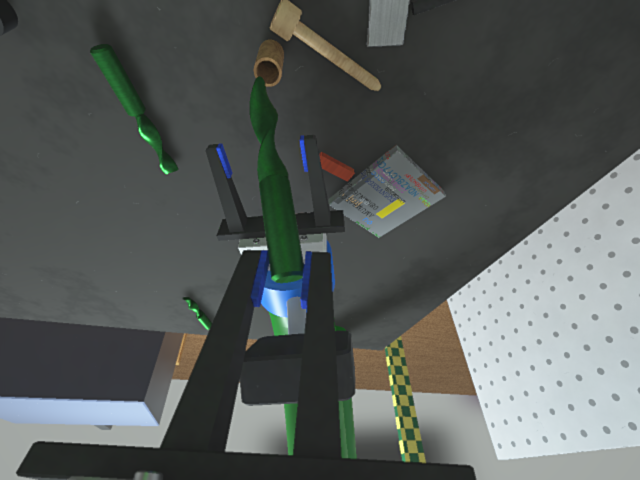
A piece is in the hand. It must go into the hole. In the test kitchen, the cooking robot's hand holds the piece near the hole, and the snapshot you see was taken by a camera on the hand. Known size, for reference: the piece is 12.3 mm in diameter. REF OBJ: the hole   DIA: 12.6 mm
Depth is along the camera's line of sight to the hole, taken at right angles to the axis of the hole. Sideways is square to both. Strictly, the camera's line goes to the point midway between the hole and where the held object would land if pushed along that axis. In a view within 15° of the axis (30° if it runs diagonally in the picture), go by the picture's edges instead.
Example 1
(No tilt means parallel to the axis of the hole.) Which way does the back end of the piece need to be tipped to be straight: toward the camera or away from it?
The back end needs to be tipped toward the camera.
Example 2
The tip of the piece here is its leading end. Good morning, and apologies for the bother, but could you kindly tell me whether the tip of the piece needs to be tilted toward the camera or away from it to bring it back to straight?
Away
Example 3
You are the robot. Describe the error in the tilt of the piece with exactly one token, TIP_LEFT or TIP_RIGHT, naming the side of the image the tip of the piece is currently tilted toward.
TIP_LEFT
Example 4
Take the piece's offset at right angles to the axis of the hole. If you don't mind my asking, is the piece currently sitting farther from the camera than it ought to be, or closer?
closer
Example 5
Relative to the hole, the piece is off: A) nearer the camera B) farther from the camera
A
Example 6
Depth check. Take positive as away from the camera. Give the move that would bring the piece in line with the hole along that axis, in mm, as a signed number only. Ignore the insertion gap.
+9.3
